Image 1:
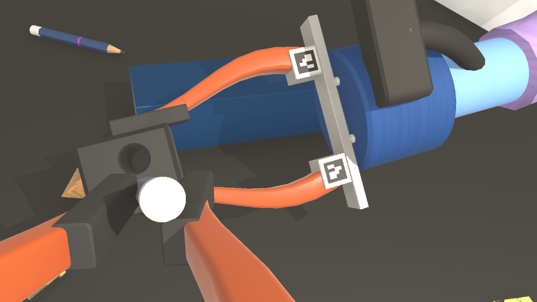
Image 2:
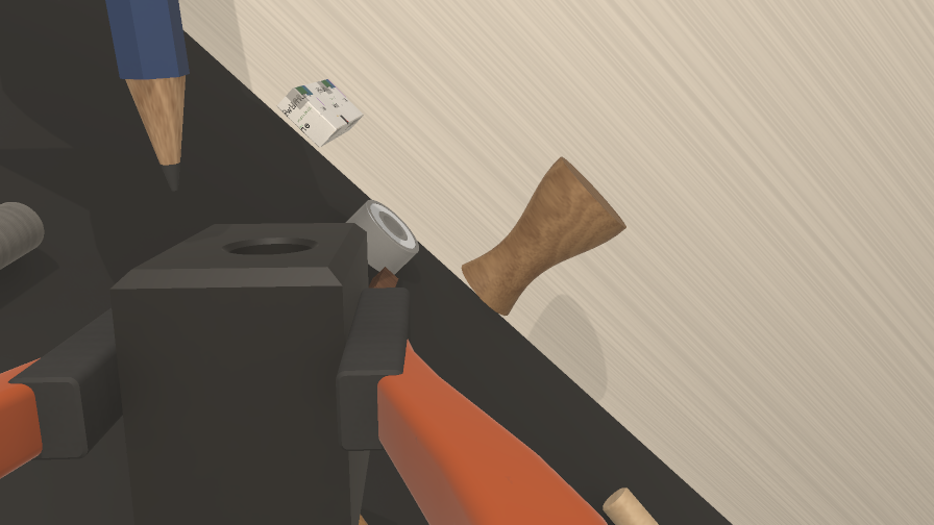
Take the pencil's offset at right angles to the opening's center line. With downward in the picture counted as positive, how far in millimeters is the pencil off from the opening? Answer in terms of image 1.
+13.8 mm
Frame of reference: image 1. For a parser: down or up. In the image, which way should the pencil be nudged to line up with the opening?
up
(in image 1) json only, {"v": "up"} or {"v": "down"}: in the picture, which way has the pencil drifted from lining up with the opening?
{"v": "down"}
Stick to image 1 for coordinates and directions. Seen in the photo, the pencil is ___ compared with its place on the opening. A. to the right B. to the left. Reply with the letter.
A
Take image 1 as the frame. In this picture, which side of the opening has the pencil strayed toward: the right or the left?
It has strayed toward the right.
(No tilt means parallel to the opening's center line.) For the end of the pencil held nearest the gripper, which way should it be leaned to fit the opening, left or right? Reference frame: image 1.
left
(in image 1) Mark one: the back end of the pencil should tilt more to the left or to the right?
left
